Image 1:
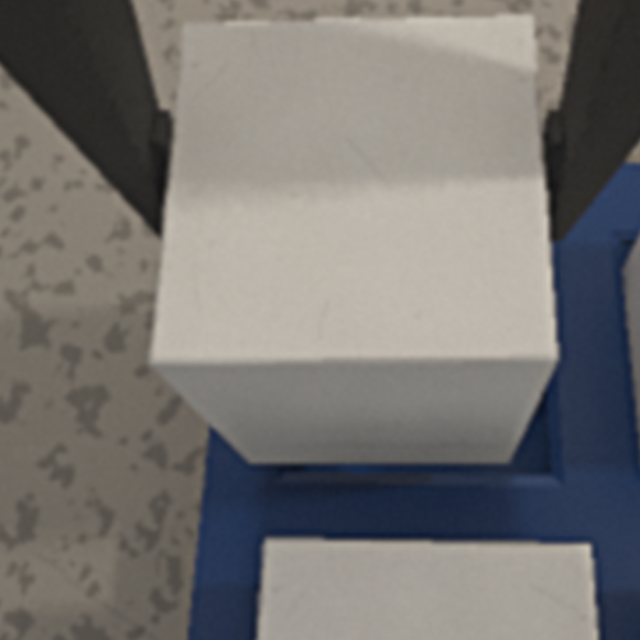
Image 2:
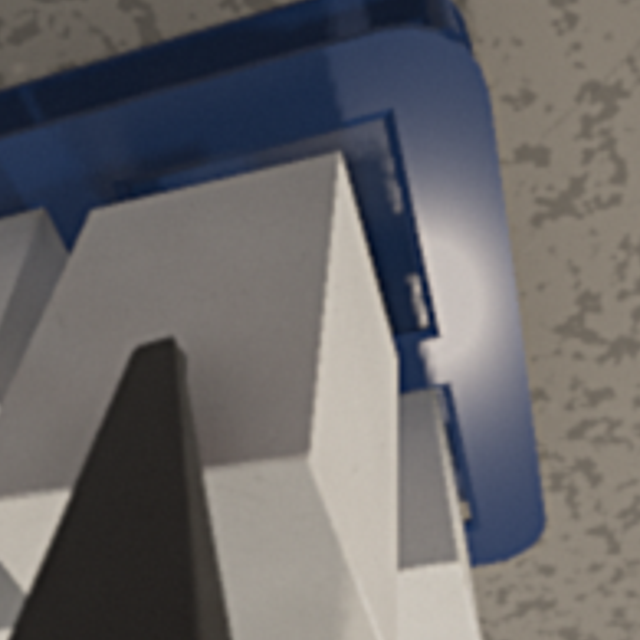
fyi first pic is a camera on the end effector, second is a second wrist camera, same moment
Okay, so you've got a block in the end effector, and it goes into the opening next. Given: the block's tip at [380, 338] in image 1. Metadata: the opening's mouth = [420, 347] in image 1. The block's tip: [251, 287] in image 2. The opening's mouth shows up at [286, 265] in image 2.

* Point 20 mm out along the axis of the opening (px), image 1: [423, 305]
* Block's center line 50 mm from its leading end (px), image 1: [362, 224]
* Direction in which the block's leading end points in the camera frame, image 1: [0.03, 0.40, 0.92]
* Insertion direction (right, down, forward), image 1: [0.00, 0.47, 0.88]
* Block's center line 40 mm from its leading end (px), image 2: [217, 456]
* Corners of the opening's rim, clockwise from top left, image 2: [125, 189], [383, 122], [429, 332], [209, 378]
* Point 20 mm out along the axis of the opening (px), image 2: [285, 332]
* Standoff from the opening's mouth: 15.1 mm
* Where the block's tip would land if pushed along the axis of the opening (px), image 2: [254, 238]
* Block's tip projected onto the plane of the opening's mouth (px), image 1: [381, 367]
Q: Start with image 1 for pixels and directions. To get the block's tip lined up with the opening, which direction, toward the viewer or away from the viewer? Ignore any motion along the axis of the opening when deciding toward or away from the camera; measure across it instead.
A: Away
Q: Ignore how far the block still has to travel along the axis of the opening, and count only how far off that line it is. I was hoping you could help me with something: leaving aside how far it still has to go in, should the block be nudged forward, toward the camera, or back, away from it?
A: back
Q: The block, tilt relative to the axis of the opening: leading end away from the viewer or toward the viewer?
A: Away
